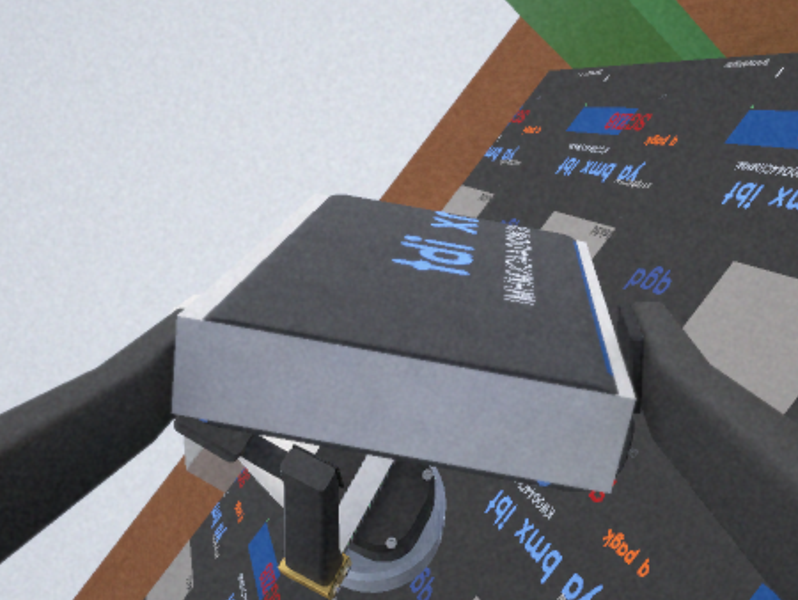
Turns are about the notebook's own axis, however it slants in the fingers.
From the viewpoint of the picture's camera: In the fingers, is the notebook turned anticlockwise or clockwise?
Clockwise
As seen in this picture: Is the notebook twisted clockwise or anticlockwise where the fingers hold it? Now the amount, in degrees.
12° clockwise
